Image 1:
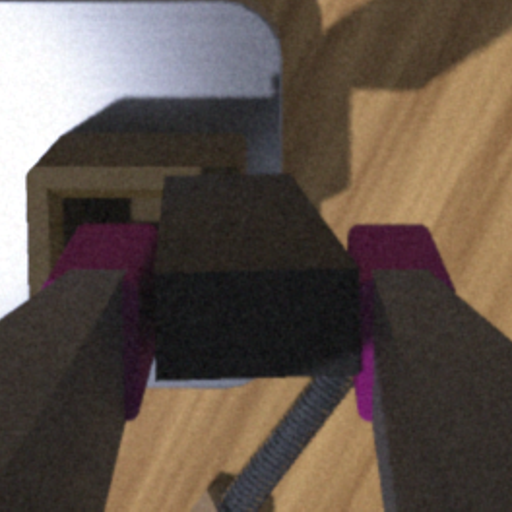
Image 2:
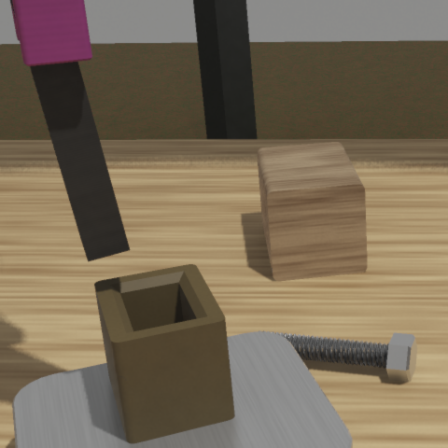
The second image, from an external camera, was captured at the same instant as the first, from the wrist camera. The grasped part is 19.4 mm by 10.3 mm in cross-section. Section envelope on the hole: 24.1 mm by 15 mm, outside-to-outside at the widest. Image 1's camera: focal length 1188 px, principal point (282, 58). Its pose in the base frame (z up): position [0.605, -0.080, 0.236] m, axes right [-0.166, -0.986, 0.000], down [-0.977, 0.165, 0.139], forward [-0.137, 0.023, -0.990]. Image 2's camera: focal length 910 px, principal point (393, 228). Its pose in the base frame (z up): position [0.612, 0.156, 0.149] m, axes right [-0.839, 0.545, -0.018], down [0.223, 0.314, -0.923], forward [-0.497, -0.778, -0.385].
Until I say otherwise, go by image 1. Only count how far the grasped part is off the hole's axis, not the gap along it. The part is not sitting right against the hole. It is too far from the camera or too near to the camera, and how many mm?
Too near to the camera, by 13.4 mm.
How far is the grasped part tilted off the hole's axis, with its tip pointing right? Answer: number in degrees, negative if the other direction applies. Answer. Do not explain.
-2.8
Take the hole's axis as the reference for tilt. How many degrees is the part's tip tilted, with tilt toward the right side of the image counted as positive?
-2.8°
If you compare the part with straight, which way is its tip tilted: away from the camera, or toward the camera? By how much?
Away from the camera, 7.5 degrees
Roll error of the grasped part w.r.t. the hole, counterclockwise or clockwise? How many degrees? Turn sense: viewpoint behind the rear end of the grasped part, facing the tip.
0.0 degrees
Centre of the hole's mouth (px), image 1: (134, 245)
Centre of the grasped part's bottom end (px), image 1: (227, 207)
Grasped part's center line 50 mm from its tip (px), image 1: (245, 275)
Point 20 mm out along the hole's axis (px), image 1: (118, 285)
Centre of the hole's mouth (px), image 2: (157, 300)
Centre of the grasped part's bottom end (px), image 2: (104, 244)
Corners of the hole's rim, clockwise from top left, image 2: (119, 286), (177, 275), (197, 314), (133, 327)
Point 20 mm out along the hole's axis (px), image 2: (147, 225)
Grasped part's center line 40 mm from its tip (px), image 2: (60, 91)
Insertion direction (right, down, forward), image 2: [0.02, 0.92, 0.39]
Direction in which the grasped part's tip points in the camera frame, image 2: [0.15, 0.92, 0.35]
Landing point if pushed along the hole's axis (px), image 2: (110, 281)
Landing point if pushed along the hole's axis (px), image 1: (230, 190)
